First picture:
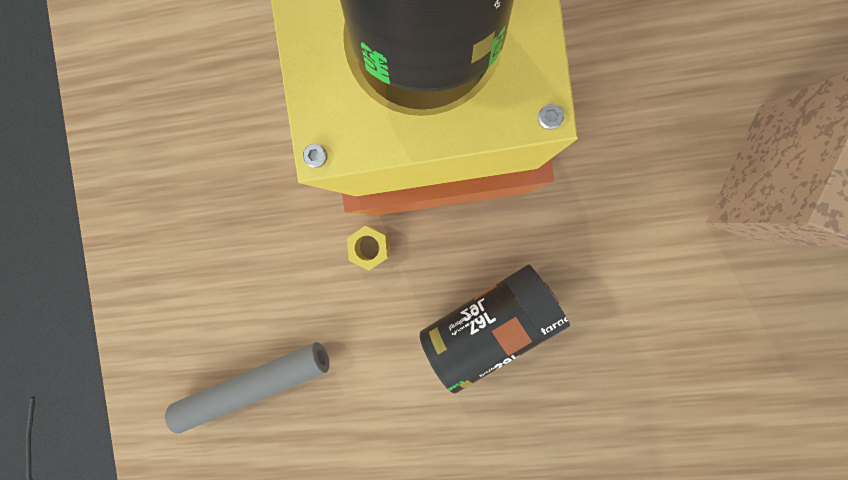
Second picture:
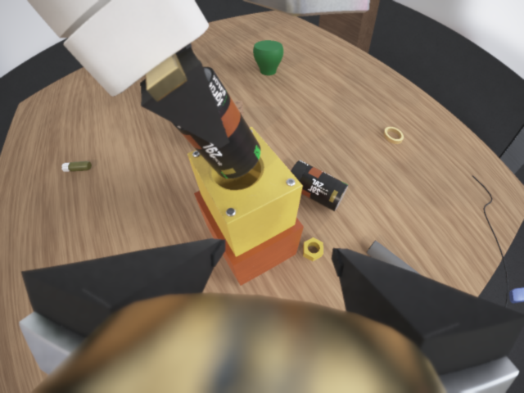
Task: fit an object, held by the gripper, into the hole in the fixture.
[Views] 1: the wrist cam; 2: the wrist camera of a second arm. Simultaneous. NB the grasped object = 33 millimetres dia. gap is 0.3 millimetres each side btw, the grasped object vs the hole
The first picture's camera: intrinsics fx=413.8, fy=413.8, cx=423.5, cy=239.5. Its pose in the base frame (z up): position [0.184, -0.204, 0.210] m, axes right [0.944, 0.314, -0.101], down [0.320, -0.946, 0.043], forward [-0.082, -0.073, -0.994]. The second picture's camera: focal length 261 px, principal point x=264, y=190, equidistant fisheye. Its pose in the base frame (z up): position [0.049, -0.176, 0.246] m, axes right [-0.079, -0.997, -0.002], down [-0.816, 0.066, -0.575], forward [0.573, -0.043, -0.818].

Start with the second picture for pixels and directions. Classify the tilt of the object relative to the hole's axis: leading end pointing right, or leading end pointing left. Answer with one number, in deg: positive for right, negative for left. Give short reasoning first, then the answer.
Leading end at x=237, y=157
10 mm back along its center line: x=230, y=147
If it were straight, that would be at x=236, y=146
The difference has a component of 5.8 px left
At about 1.62 px/mm, that's 5.8 / 1.62 = 3.6 mm
Its tail end leans asin(3.6 / 10) = 21° that way, so its leading end points right
So: +21
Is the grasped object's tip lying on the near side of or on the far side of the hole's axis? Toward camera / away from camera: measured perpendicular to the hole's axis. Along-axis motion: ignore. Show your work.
The second picture: leading end at x=237, y=157, hole at x=236, y=167
The first picture: leading end at x=427, y=27, hole at x=423, y=32
Let g be the gap along the axis, d the offset away from the second picture's camera, and s the offset to the right in the second picture
s ≈ 1.8 mm
In the second picture it looks 6.6 mm out along the axis: 0.65 g + 0.76 d - 0.01 s = 6.6
In the first picture it looks 1.1 mm across the axis (right is positive): 0.89 d - 0.45 s = 1.1
Solving: g = 7.7 mm, d = 2.1 mm
So: far side
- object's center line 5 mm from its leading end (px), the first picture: x=427, y=6
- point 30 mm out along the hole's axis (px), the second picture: x=231, y=134
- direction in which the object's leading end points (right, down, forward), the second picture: [0.36, 0.48, 0.80]
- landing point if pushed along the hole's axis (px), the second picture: x=238, y=164
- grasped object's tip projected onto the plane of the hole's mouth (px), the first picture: x=430, y=42
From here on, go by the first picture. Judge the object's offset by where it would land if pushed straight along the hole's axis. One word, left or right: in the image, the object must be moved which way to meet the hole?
left
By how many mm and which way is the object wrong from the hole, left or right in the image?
1.2 mm right
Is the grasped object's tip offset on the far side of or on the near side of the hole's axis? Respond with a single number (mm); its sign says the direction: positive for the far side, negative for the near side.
-2.6
